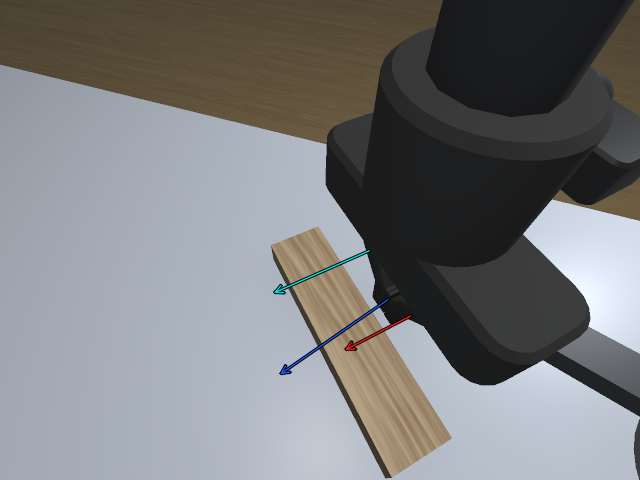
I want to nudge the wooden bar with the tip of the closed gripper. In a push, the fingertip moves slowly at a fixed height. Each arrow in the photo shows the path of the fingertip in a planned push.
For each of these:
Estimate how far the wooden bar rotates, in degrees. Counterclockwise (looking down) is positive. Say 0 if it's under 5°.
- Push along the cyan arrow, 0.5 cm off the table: 38
